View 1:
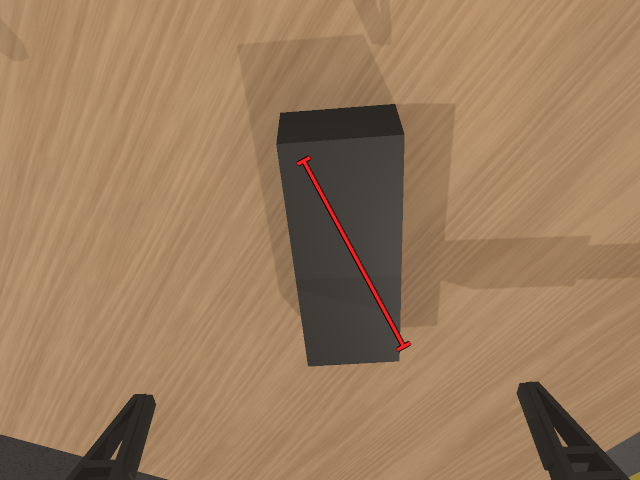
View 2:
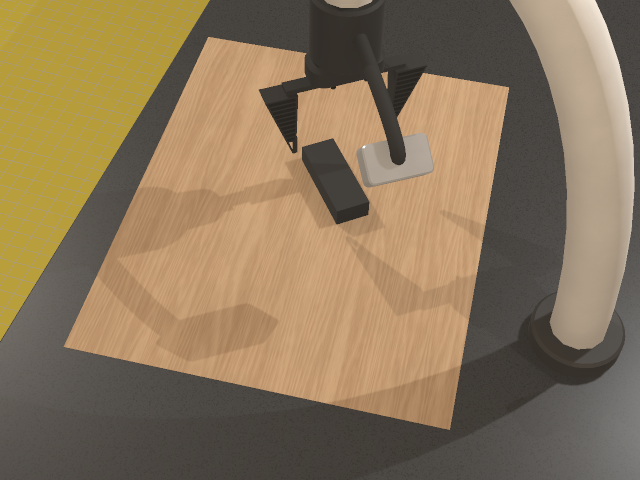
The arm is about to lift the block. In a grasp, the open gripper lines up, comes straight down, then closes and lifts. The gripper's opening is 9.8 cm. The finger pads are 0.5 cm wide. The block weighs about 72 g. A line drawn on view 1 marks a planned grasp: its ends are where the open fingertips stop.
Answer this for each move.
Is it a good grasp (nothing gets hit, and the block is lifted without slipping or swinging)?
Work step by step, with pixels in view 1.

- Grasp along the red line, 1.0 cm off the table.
Open fingertips: (303, 160) and (403, 346)
Way in: a finger hits the block at (295, 177).
Answer: No
